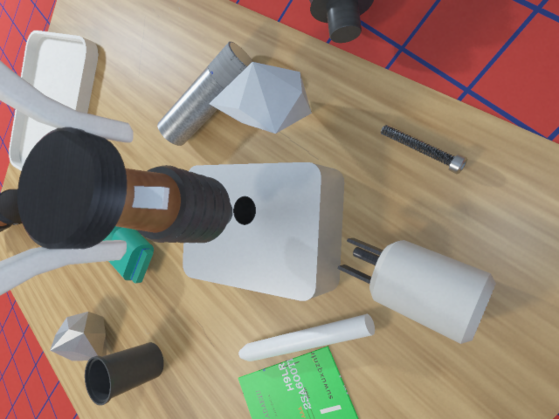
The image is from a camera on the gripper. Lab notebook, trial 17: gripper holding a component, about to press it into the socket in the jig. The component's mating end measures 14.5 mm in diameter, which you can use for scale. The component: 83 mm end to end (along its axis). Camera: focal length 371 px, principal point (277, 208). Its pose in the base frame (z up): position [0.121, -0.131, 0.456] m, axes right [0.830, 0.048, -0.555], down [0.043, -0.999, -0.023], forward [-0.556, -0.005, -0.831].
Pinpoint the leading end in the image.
(220, 212)
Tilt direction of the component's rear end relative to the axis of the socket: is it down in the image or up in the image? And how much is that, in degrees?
Up, 4.3 deg
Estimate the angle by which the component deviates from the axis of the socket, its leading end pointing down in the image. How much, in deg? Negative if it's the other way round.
4.3
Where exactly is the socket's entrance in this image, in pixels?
(244, 210)
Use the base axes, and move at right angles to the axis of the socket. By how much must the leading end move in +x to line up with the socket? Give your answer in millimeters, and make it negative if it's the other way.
1.3
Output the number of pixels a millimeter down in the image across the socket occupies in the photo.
2.0
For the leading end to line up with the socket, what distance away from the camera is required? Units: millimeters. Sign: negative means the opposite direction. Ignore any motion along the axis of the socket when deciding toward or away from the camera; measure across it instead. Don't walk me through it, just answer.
-1.4
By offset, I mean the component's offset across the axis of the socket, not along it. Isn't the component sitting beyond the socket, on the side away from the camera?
Yes
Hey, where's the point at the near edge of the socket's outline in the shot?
(255, 210)
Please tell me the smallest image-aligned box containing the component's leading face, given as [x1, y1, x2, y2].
[208, 198, 232, 227]
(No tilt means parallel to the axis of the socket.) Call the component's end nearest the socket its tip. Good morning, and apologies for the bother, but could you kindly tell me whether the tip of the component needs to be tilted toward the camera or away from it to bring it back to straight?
Toward
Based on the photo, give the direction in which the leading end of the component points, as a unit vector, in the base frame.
[-0.16, -0.08, -0.98]
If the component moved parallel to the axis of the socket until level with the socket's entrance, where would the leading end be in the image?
(242, 212)
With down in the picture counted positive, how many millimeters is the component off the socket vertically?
1.2 mm
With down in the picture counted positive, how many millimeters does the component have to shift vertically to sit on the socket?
-1.2 mm
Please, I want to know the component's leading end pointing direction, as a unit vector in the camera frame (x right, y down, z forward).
[0.41, 0.10, 0.91]
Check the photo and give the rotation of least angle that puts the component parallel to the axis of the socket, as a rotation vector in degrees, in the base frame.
[5, -9, 0]
